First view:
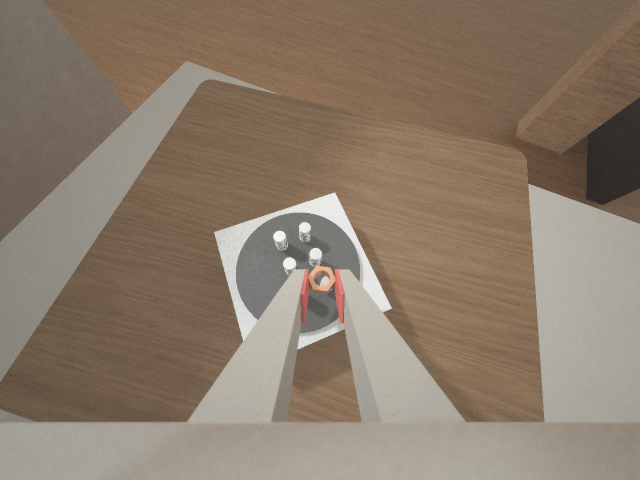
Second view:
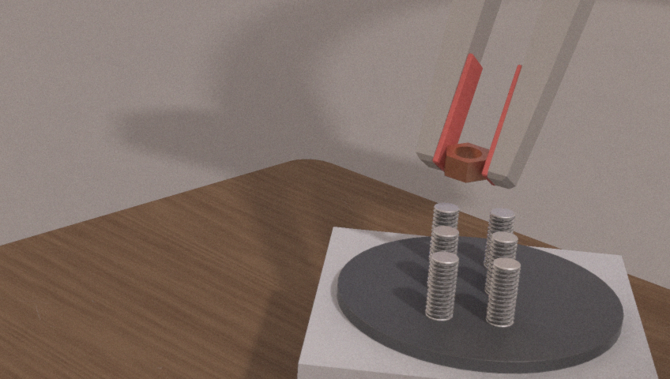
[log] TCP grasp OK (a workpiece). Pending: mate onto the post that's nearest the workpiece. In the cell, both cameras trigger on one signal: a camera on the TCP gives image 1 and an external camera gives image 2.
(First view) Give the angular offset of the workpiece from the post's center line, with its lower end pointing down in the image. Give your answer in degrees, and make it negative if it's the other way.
+5

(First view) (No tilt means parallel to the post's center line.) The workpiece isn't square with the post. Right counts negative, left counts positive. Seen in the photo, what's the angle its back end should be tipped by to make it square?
-2°

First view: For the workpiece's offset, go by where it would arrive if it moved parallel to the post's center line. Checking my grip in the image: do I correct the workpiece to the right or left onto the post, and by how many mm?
Right, 3.9 mm

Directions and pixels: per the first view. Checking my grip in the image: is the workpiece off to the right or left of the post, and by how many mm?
Left, 3.9 mm

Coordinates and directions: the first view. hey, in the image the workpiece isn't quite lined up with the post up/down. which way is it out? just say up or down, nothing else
down

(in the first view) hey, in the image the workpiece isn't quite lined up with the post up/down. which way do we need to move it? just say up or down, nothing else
up
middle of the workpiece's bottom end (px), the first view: (321, 282)
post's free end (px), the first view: (327, 282)
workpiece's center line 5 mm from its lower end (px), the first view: (321, 279)
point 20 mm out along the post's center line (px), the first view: (330, 274)
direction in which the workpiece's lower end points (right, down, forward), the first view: [0.00, 0.45, 0.89]
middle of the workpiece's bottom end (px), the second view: (465, 172)
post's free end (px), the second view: (446, 207)
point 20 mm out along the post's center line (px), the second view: (453, 145)
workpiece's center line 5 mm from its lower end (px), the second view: (467, 157)
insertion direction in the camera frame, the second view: [-0.07, 0.93, 0.36]
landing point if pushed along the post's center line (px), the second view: (461, 207)
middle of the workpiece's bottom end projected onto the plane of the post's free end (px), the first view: (320, 286)

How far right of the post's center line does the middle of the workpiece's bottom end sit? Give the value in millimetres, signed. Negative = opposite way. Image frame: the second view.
+4.5

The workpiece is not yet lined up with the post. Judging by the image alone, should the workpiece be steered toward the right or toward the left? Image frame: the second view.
Toward the left

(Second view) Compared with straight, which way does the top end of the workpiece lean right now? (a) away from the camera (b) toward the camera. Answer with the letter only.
b

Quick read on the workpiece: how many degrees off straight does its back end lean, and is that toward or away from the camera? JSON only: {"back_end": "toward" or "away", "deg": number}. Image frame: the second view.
{"back_end": "toward", "deg": 6}
